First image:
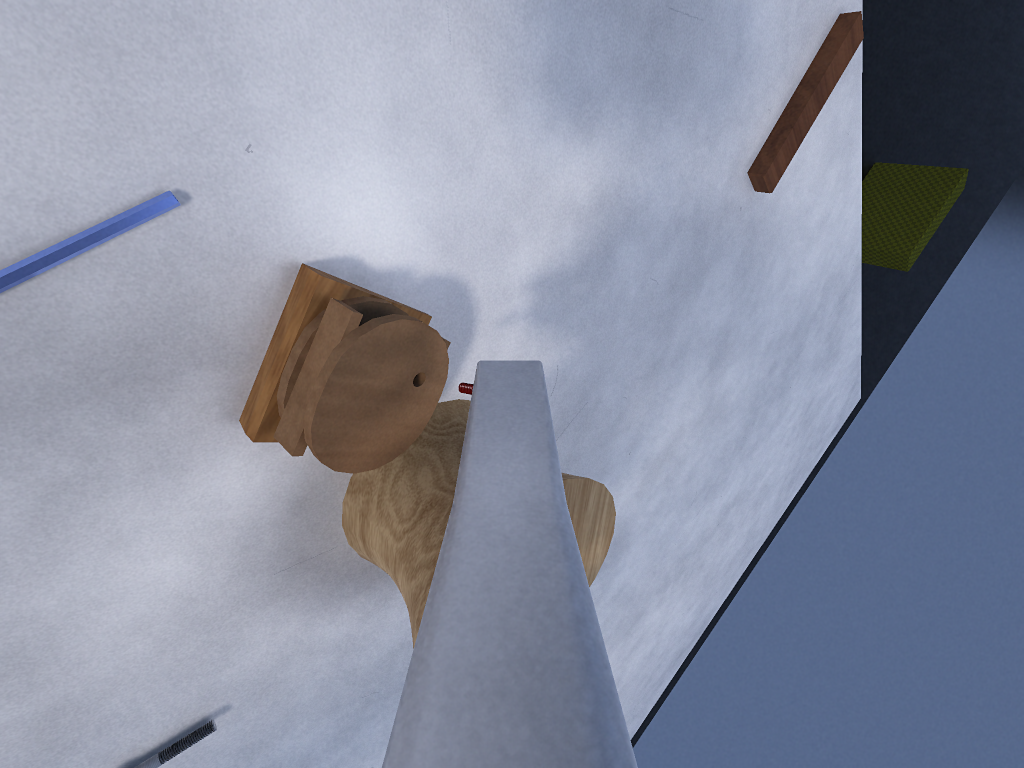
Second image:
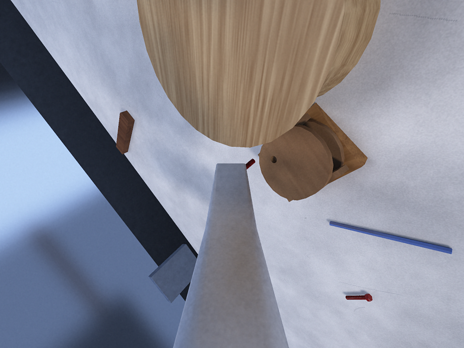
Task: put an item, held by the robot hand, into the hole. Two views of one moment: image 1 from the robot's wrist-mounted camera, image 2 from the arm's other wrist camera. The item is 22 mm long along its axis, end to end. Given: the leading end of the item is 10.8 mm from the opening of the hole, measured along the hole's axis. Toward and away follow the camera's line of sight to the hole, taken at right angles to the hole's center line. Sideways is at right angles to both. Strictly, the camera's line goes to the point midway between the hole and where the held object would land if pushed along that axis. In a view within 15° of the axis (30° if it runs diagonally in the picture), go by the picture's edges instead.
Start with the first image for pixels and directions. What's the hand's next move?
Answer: Tilt the item's tail end 14° down in the image and 15° farther from the camera, pivoting on its leading end. Shift the item 5 mm down in the image and 4 mm closer to the camera. Then slide it straight in.
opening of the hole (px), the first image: (419, 379)
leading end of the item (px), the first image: (462, 387)
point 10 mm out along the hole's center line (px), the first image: (443, 395)
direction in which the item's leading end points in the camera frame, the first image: [-0.73, -0.12, 0.67]
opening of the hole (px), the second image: (273, 159)
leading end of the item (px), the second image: (253, 160)
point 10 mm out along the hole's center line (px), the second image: (262, 164)
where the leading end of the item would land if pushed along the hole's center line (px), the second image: (265, 155)
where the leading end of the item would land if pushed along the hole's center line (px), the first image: (436, 371)
